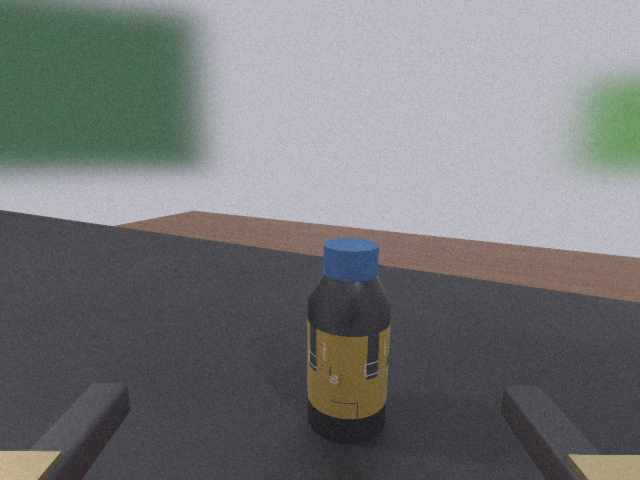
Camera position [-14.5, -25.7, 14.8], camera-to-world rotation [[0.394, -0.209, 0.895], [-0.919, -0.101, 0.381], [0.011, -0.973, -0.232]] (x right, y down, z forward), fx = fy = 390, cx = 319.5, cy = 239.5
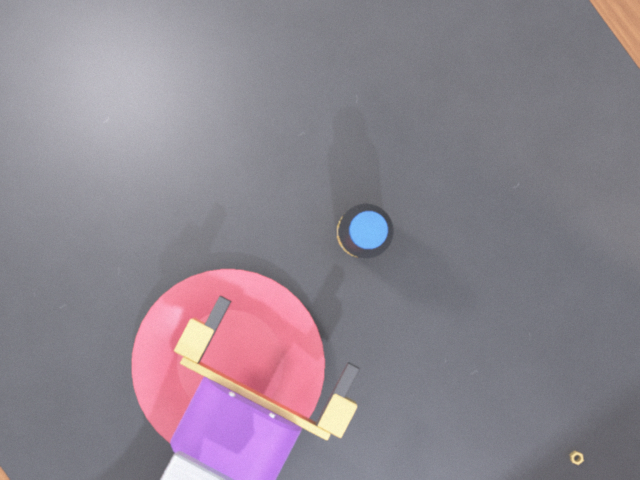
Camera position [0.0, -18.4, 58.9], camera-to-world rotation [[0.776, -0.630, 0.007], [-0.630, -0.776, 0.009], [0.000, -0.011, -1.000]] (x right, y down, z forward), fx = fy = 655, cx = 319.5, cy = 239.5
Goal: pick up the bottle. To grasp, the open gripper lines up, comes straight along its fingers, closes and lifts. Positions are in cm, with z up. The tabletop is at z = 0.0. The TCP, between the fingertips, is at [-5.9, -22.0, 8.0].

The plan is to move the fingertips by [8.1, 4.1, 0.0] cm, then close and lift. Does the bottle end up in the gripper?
No.
